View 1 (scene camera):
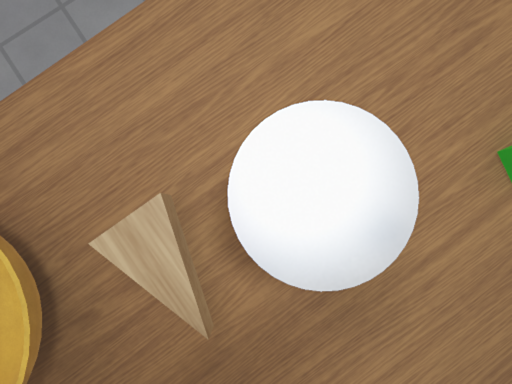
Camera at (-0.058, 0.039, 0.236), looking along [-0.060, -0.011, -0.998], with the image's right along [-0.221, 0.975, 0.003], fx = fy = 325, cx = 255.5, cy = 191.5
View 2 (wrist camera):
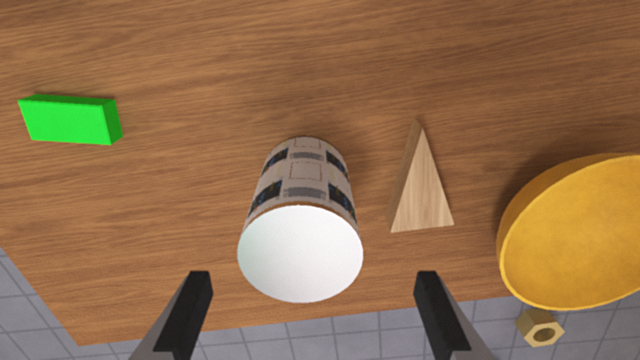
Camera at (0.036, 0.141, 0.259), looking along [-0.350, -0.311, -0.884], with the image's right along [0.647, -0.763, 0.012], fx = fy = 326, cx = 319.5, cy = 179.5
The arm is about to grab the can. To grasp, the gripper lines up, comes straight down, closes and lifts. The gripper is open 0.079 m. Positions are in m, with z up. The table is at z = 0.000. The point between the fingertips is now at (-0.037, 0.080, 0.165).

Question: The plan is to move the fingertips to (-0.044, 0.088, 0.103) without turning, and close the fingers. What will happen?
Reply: It slips out as the fingers close.

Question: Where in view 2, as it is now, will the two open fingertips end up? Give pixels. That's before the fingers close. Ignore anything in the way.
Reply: (224, 198) and (365, 199)

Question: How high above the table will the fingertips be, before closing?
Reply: 0.103 m

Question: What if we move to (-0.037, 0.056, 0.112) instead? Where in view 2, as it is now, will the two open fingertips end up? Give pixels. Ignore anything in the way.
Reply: (276, 231) and (418, 231)

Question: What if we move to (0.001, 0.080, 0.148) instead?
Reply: (276, 193) and (475, 195)

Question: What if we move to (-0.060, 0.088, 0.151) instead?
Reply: (178, 280) and (356, 280)

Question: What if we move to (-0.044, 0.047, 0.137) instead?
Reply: (277, 279) and (433, 280)
